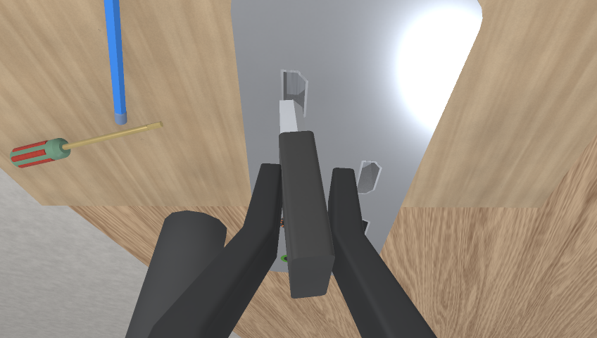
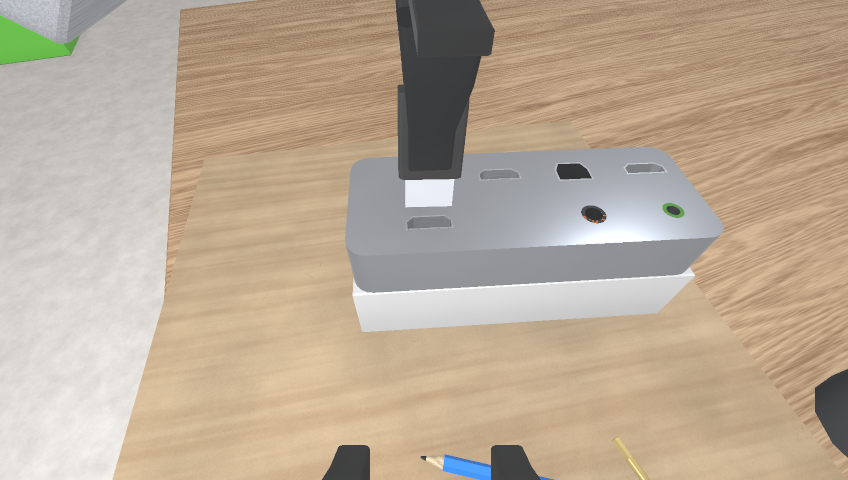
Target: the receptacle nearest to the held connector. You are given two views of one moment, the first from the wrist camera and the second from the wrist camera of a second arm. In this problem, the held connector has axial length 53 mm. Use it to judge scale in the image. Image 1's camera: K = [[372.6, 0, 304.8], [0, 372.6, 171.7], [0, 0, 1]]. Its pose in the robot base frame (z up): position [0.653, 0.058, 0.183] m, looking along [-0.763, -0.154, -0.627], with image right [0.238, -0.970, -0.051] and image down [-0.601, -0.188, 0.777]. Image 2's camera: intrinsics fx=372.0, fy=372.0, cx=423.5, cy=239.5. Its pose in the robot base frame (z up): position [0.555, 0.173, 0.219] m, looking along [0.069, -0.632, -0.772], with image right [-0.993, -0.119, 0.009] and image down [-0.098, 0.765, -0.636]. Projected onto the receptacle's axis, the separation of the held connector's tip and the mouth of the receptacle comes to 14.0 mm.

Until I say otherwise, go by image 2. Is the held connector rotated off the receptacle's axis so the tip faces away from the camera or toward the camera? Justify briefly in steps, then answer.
Tip at (427, 202)
10 mm back along its center line: (428, 184)
If it were straight, that would be at (428, 187)
The difference has a component of 2.6 px away from the camera
At about 1.48 px/mm, that's 2.6 / 1.48 = 1.8 mm
Its back end leans asin(1.8 / 10) = 10° that way, so its tip points toward the camera
Final answer: toward
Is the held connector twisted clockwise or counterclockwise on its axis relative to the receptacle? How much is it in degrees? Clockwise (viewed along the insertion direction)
counterclockwise, 1 degree
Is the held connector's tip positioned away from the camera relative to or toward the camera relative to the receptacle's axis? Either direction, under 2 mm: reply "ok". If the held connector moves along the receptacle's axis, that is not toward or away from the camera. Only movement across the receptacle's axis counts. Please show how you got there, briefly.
Image 2: tip at (427, 202), receptacle at (429, 222)
Image 1: tip at (290, 124), receptacle at (293, 98)
Let g be the gap along the axis, d the offset away from image 2's camera, and s the offset to the right in image 2
s ≈ -0.8 mm
In image 2 it looks 9.3 mm out along the axis: 0.67 g + 0.74 d = 9.3
In image 1 it looks -0.2 mm across the axis (right is positive): 1.0 d - 0.04 s = -0.2
Solving: g = 14.1 mm, d = -0.2 mm
Final answer: ok
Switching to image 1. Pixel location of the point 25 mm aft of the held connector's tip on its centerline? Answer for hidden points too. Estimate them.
(298, 185)
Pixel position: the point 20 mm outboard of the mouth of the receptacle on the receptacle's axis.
(289, 138)
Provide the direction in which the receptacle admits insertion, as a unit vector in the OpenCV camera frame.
[0.05, -0.78, 0.63]
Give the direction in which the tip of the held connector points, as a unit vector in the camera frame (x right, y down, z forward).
[-0.12, -0.80, 0.59]
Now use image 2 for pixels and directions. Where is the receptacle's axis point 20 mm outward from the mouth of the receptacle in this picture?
(429, 193)
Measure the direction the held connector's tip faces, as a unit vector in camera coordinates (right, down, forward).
[-0.03, 0.76, 0.65]
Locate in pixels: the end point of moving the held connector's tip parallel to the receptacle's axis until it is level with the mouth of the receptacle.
(427, 222)
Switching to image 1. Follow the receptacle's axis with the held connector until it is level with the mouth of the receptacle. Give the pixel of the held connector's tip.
(293, 96)
